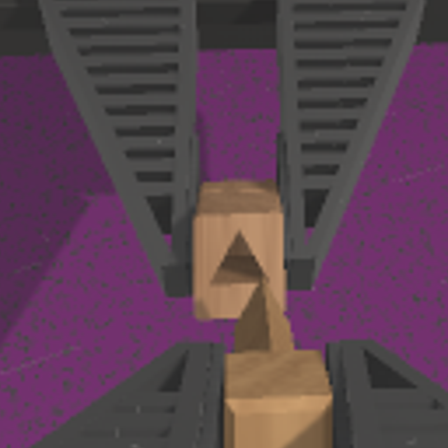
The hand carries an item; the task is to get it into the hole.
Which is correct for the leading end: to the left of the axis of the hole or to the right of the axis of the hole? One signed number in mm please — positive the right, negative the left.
3.3
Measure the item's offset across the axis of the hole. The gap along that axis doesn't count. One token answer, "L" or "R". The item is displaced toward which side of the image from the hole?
R
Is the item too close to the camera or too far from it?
Too far
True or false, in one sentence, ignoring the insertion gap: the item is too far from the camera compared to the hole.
True, it is too far from the camera.
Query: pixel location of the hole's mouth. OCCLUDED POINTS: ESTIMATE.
[239, 265]
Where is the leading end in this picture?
[262, 308]
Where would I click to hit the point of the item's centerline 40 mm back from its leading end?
[277, 442]
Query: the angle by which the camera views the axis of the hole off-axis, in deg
18 deg
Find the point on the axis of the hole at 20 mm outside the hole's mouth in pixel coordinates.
[239, 312]
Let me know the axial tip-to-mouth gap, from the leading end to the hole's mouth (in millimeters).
12.4 mm
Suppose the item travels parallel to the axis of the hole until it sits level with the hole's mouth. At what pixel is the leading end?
[260, 279]
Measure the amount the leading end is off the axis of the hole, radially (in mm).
4.1 mm
